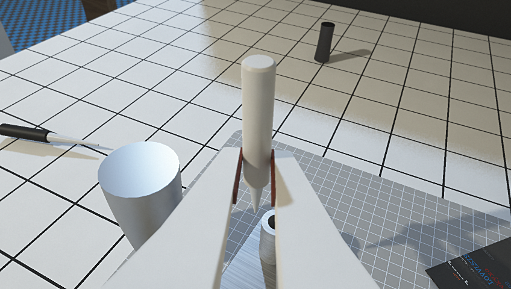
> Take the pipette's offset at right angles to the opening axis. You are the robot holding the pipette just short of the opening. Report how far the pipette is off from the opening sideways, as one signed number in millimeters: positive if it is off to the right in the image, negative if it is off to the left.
-12 mm

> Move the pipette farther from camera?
Yes

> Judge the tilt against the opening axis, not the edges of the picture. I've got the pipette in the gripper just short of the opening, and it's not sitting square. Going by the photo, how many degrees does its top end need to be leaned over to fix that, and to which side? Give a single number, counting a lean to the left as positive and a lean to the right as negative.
-2°
